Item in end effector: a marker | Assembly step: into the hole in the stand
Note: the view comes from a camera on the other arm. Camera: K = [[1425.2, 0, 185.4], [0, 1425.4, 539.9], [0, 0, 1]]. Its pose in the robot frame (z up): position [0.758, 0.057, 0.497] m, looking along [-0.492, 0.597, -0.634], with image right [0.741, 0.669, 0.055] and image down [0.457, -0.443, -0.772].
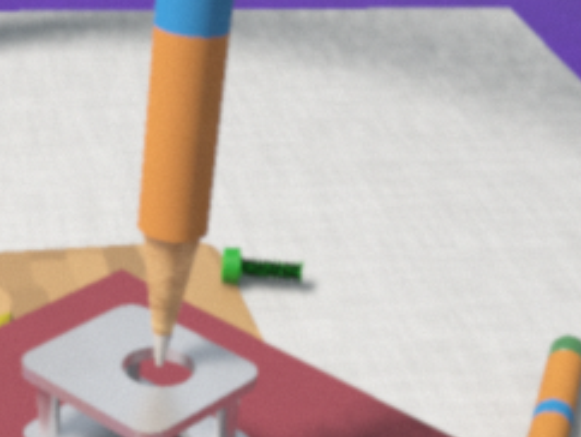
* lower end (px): (159,364)
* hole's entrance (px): (158,366)
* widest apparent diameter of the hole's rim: 74 px
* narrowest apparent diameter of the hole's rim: 40 px
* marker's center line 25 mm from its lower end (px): (169,256)
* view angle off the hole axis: 58°
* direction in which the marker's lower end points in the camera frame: [-0.10, 0.83, 0.55]
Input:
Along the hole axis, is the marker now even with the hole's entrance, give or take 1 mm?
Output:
yes
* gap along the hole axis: 0.2 mm
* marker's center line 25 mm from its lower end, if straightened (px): (164,261)
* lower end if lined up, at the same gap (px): (158,365)
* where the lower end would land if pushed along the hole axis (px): (159,365)
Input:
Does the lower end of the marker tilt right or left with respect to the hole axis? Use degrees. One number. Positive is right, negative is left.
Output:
-2
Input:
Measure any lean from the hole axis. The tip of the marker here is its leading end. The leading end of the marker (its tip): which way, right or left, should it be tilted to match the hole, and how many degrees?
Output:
Right, 2°
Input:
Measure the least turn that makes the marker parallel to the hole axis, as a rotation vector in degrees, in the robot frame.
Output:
[6, 2, 0]
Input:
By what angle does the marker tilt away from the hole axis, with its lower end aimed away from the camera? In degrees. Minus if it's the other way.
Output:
-6
